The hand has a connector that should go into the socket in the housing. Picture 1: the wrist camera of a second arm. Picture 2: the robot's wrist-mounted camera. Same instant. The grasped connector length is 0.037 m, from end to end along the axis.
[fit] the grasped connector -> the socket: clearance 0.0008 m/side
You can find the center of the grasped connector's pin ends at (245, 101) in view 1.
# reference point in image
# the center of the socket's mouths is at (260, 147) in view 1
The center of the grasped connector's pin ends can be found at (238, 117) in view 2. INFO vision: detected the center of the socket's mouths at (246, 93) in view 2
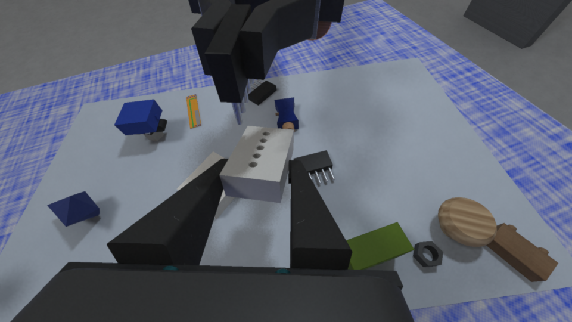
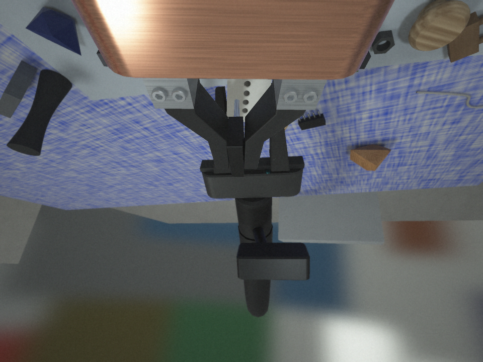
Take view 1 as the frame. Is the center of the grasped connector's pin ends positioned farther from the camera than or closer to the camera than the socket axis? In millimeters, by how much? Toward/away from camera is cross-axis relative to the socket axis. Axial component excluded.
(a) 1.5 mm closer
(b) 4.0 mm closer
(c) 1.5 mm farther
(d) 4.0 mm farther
c
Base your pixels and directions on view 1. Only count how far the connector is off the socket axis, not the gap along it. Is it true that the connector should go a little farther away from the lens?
No
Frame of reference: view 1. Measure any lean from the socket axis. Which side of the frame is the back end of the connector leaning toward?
Left
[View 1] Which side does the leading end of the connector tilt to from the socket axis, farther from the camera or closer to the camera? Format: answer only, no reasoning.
farther
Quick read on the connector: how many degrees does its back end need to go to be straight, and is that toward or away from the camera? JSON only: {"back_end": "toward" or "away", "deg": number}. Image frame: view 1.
{"back_end": "away", "deg": 14}
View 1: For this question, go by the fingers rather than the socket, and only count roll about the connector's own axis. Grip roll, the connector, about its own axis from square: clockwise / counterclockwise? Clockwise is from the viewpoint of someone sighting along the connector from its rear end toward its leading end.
counterclockwise
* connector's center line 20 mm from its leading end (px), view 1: (238, 66)
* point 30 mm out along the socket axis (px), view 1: (255, 102)
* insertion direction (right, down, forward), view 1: [0.01, 0.76, 0.65]
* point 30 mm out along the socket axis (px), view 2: (245, 117)
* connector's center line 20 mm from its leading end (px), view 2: (237, 141)
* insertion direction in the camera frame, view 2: [0.05, -0.79, 0.61]
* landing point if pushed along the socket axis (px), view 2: (240, 93)
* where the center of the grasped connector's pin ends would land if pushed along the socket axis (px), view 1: (252, 146)
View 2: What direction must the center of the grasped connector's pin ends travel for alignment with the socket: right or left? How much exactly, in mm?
5.1 mm right
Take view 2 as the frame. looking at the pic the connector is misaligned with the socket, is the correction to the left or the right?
to the right
